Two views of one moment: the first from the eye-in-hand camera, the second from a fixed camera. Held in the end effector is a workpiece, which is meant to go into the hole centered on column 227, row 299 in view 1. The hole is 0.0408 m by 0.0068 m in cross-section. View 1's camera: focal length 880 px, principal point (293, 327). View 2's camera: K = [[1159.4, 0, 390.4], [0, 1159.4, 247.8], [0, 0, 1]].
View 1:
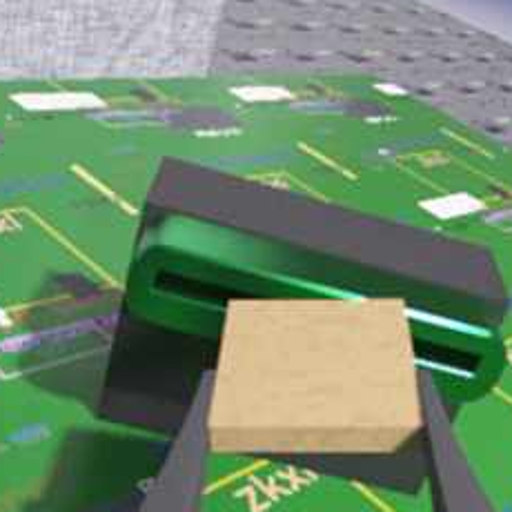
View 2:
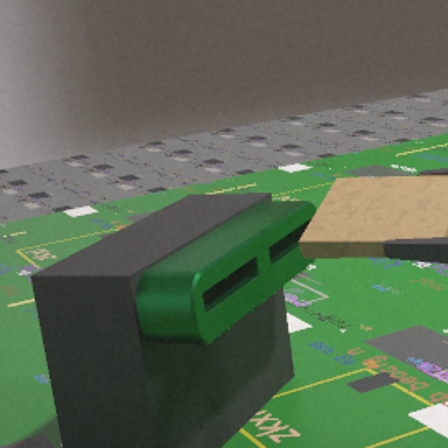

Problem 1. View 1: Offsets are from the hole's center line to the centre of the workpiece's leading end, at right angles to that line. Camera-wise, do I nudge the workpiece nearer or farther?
farther

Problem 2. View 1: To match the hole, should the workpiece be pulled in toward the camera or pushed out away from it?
Pushed out

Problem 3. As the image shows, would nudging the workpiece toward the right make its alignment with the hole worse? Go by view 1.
Yes

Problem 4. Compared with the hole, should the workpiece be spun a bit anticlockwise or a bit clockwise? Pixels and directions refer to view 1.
clockwise

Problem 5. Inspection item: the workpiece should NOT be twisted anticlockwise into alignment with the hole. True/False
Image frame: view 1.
True
